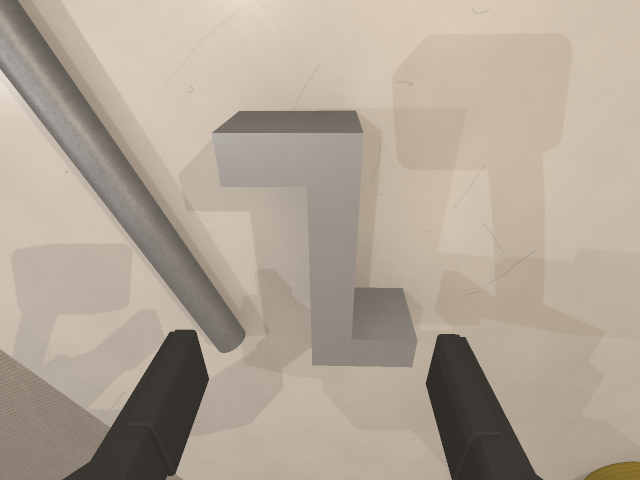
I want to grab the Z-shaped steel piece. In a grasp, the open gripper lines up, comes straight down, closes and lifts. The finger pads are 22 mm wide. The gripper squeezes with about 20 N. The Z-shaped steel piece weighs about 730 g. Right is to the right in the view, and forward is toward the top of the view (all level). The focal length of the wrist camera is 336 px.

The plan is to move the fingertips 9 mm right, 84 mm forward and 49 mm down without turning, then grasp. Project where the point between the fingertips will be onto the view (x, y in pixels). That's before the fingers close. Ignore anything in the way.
(349, 61)

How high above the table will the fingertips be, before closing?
12 mm

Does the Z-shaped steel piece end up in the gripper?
No

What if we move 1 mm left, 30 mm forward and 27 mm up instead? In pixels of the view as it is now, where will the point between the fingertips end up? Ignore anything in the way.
(303, 366)

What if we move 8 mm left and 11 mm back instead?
(293, 378)

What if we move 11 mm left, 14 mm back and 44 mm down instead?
(296, 300)

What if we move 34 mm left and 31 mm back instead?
(227, 410)

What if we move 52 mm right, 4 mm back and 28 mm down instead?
(447, 312)

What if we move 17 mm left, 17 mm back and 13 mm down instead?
(275, 359)

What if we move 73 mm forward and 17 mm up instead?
(309, 154)

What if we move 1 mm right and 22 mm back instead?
(318, 397)
